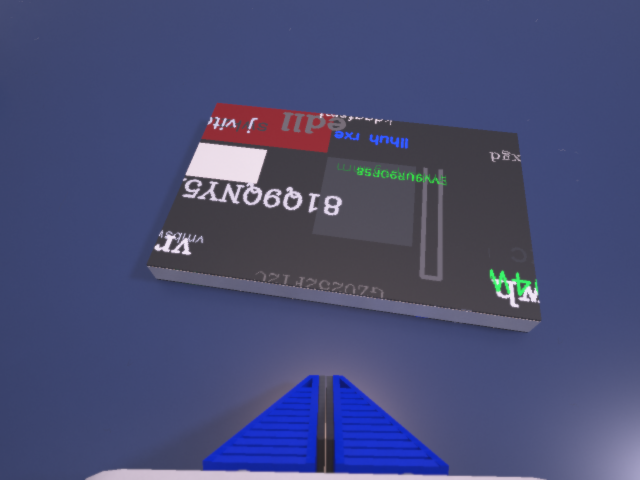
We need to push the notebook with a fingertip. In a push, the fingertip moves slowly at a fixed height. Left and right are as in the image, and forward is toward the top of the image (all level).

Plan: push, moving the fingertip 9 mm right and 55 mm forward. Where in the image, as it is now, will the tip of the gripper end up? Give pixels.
(346, 248)

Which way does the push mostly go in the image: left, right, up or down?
up

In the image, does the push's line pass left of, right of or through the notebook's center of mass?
Through it

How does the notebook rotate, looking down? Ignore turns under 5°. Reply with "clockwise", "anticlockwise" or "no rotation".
no rotation

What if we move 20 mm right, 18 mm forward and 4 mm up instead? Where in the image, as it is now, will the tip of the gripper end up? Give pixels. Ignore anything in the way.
(383, 333)

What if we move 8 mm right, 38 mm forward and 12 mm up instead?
(348, 270)

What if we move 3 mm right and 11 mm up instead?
(334, 383)
